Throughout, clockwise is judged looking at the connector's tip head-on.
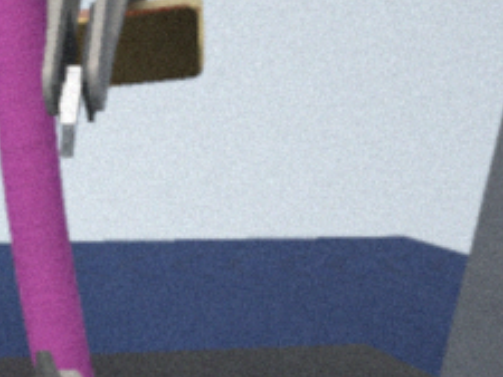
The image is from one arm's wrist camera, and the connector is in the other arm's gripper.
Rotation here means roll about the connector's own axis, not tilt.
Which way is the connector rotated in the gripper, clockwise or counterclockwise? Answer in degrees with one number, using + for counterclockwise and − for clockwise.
-11

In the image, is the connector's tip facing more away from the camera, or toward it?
Toward

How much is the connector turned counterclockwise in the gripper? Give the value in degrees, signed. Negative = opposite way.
-11
